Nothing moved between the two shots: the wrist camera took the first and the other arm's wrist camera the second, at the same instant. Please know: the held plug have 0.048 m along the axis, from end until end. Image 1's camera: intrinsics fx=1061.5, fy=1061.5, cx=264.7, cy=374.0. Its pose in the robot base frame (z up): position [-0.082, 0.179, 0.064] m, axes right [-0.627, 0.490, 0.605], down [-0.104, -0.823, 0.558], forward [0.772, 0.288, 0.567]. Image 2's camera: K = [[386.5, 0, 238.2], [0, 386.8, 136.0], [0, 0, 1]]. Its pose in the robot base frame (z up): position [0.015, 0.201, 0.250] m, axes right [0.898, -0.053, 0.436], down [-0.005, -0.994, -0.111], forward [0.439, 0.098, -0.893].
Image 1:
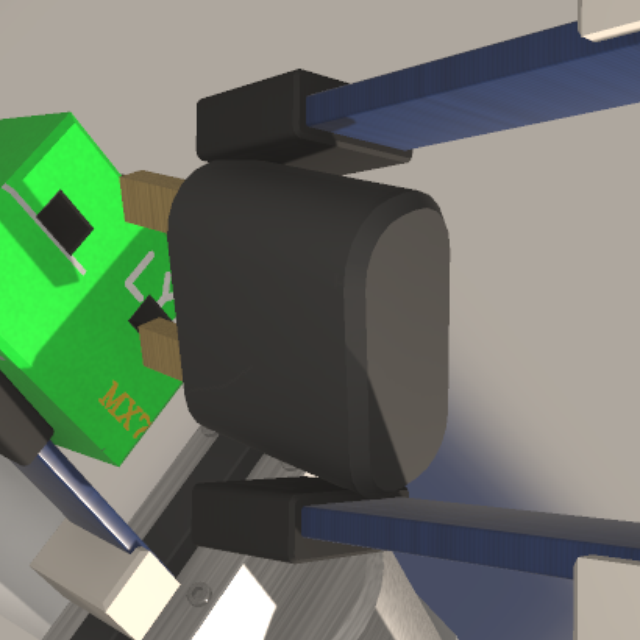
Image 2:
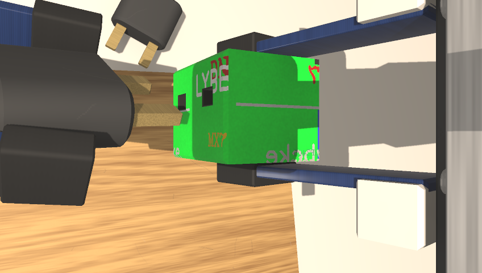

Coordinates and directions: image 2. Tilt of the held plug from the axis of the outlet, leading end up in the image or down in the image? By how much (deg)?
1° up

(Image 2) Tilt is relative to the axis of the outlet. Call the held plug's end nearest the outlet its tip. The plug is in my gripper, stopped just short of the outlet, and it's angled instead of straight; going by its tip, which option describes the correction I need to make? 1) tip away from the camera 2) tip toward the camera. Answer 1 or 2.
2

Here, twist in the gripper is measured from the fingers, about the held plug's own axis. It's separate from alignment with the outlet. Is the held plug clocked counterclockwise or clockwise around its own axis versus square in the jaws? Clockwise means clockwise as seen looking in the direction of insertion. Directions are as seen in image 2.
Counterclockwise

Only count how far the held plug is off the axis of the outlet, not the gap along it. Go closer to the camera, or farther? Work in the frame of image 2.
Closer.

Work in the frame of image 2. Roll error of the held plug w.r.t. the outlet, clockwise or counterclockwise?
Clockwise

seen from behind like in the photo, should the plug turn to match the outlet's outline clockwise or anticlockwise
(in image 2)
anticlockwise
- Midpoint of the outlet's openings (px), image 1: [111, 275]
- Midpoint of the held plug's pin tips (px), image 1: [140, 270]
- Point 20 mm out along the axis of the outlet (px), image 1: [191, 284]
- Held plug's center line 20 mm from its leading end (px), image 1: [239, 301]
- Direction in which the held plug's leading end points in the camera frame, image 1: [-0.72, -0.27, 0.64]
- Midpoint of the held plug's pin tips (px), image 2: [161, 99]
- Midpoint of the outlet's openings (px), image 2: [193, 99]
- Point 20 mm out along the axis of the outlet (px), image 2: [131, 96]
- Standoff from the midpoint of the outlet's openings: 10.0 mm
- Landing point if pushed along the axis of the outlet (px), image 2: [191, 100]
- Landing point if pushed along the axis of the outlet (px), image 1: [102, 266]
